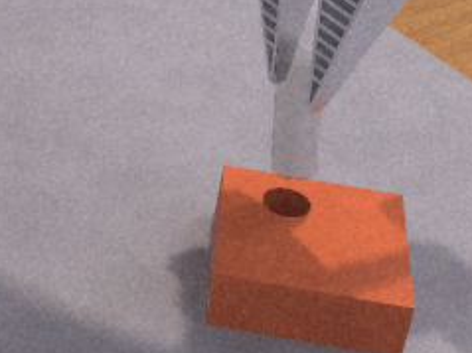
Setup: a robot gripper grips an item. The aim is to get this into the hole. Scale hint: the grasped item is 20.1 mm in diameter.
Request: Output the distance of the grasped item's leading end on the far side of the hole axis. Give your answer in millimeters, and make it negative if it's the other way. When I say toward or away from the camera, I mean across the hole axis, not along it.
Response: -0.2
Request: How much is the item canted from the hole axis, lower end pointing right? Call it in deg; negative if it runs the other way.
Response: 7.8
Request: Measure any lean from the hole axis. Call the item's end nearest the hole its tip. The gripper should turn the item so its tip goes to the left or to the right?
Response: So the tip goes to the left.
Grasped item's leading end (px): (294, 169)
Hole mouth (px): (286, 202)
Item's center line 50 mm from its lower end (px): (300, 65)
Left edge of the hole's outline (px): (262, 196)
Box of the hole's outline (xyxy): [262, 187, 310, 217]
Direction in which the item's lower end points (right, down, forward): [0.00, 0.92, 0.39]
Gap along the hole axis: 17.8 mm
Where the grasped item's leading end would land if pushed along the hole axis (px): (286, 202)
